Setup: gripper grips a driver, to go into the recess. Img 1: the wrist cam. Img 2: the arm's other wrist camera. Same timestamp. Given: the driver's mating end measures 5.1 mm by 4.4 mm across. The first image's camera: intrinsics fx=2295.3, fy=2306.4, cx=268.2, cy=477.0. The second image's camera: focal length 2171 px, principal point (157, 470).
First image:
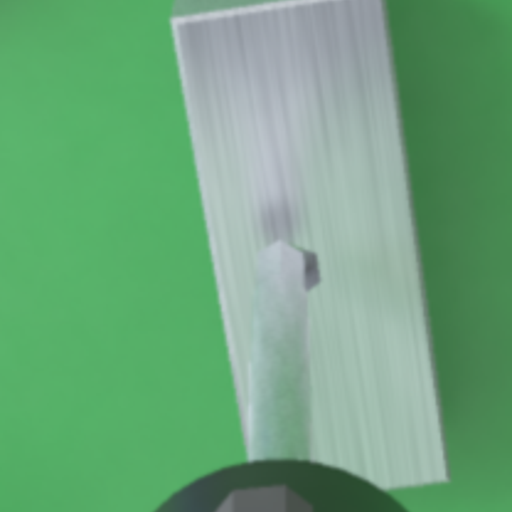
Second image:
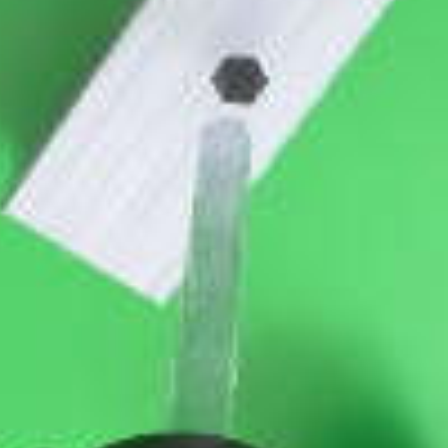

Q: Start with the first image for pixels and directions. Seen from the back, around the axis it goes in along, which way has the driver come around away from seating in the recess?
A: Clockwise

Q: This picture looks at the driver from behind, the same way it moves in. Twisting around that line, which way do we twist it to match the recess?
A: Counterclockwise.

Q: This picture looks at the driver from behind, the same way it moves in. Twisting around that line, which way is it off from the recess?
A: Clockwise.

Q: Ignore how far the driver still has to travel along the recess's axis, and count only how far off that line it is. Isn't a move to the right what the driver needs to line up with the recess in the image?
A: Yes

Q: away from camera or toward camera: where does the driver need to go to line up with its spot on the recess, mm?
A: away from camera, 3 mm

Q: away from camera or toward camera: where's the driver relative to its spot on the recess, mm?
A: toward camera, 3 mm
